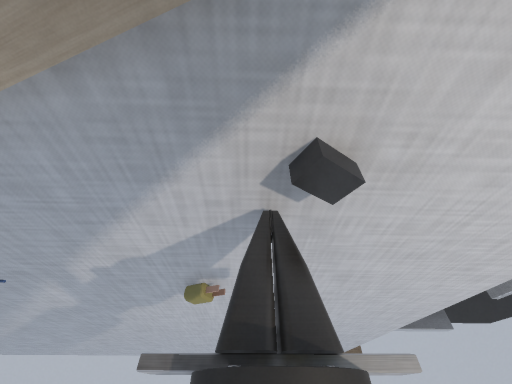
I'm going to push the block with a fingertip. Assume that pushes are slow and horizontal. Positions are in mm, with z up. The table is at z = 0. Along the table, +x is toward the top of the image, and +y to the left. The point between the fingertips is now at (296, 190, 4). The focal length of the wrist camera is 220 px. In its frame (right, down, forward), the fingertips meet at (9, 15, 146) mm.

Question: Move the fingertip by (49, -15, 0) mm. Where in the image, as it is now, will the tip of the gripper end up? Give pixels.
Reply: (304, 155)

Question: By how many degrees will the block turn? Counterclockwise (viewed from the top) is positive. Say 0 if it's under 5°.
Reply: -52

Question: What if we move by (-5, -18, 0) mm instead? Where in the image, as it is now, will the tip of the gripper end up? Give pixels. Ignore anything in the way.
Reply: (295, 219)
